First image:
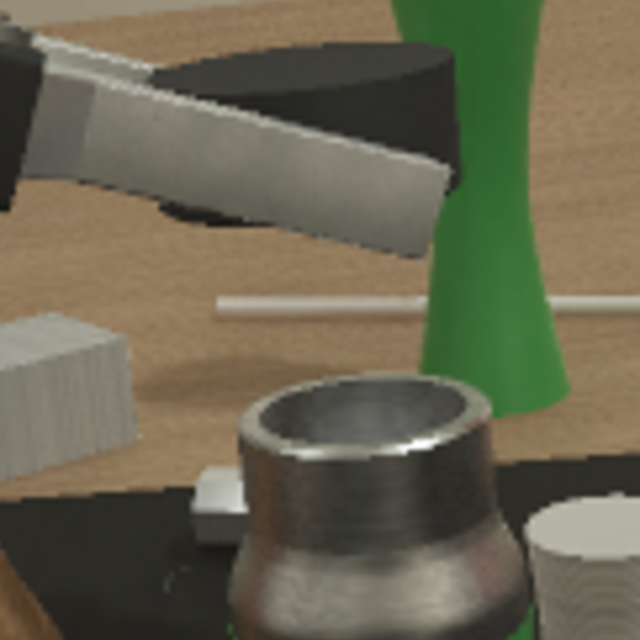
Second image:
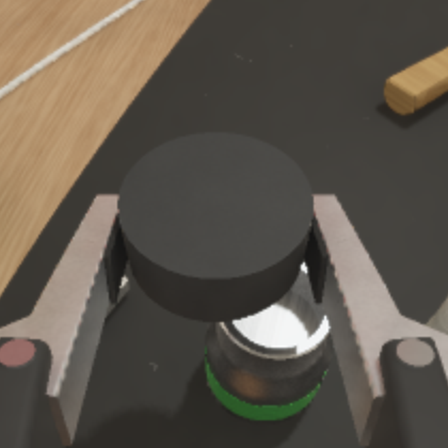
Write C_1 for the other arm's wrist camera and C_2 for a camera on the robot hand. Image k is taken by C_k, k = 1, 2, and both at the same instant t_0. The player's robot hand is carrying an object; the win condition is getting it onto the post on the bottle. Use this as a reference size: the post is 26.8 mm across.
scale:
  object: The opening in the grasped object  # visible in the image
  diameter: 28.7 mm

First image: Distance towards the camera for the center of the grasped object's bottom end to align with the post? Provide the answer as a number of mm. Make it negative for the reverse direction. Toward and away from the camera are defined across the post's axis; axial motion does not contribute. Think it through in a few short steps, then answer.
The first image: bottom at (310, 193), post at (362, 409)
The second image: bottom at (215, 245), post at (277, 303)
Let g be the gap along the axis, d the offset away from the first image's camera, and s the offset to the right in the first image
s ≈ -3.6 mm
In the first image it looks 23.8 mm out along the axis: 0.95 g + 0.31 d = 23.8
In the second image it looks -13.2 mm across the axis (right is positive): -1.0 d + 0.05 s = -13.2
Solving: g = 20.8 mm, d = 13.0 mm
=> 13.0
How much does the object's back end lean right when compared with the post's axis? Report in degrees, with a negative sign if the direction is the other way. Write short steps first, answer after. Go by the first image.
Bottom at (310, 193)
10 mm back along its center line: (301, 100)
If it were straight, that would be at (301, 100)
The difference has a component of 0.0 px left
At about 9.4 px/mm, that's 0.0 / 9.4 = 0.0 mm
Its back end leans asin(0.0 / 10) = 0° that way
=> 0
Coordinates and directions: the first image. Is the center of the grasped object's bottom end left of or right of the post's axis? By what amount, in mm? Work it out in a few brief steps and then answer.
Bottom at (310, 193), post at (362, 409)
Gap along the axis ≈ 20.8 mm
Pushed straight on, it lands at (326, 376)
Its miss has a component of 32.9 px left
Scale that way ≈ 9.25 px/mm
Offset = 32.9 / 9.25 = 3.6 mm
=> left, 3.6 mm
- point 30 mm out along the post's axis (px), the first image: (338, 126)
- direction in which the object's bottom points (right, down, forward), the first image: [0.09, 0.94, 0.32]
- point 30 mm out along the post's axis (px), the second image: (293, 214)
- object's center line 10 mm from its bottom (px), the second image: (215, 210)
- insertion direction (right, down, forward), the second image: [0.00, 0.66, 0.75]
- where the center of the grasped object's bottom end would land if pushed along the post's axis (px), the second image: (215, 302)
